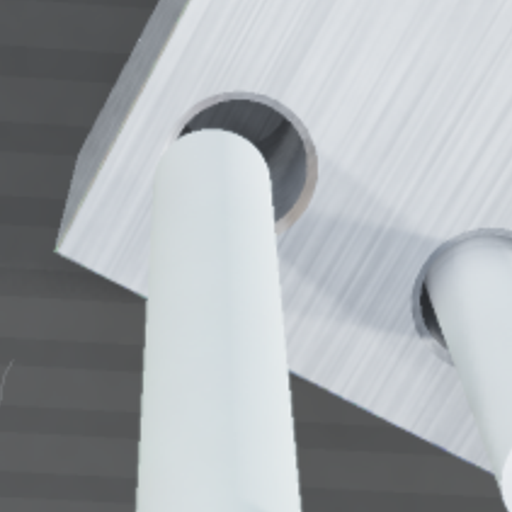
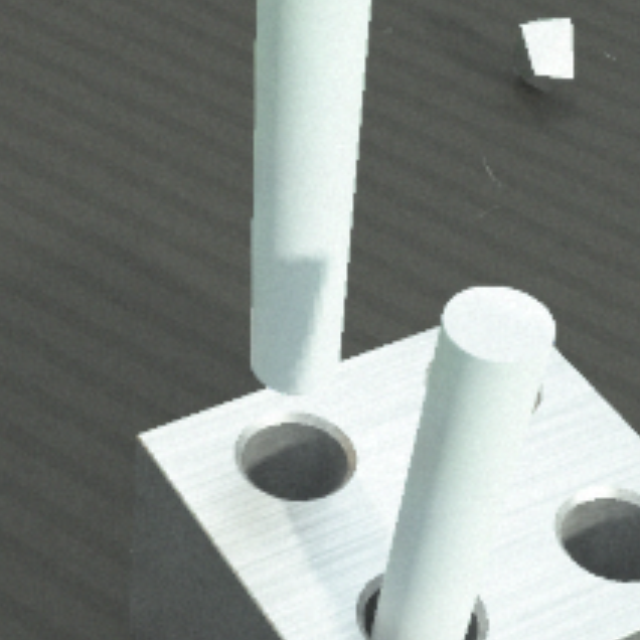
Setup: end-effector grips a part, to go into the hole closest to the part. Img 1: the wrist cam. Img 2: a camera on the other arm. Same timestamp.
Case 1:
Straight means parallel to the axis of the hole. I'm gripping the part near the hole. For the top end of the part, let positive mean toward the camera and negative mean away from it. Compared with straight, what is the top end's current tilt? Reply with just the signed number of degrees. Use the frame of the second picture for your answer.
7
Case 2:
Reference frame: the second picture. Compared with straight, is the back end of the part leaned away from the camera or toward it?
Toward the camera
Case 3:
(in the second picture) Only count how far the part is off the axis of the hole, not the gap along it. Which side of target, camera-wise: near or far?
Far.
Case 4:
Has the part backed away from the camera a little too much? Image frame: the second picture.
Yes
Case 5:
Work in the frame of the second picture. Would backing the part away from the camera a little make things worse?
Yes
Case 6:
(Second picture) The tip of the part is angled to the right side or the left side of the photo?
It is angled to the right side.
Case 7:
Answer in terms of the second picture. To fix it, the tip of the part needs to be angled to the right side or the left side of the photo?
It needs to be angled to the left side.
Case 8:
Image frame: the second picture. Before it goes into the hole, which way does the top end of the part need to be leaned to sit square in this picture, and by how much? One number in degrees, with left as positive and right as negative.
-3°
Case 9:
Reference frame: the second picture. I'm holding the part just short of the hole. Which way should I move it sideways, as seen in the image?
Right.
